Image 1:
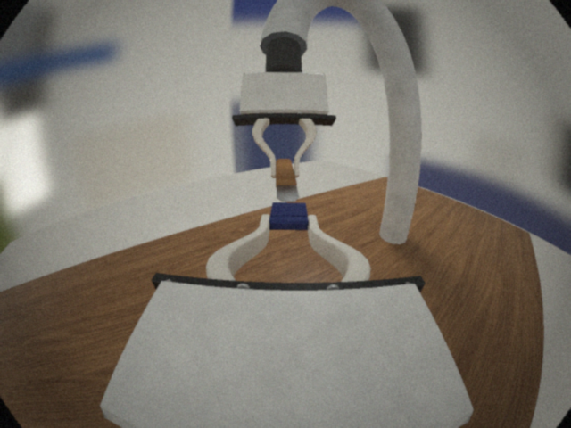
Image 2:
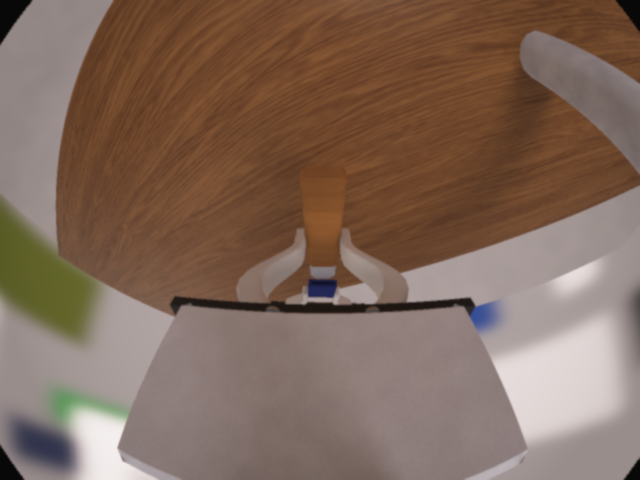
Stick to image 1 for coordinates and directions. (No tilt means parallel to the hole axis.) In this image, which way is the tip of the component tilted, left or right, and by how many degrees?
Right, 4 degrees

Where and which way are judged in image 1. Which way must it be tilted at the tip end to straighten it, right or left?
left

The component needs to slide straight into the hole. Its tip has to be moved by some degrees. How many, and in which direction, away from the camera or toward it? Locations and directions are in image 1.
2 degrees, toward the camera.
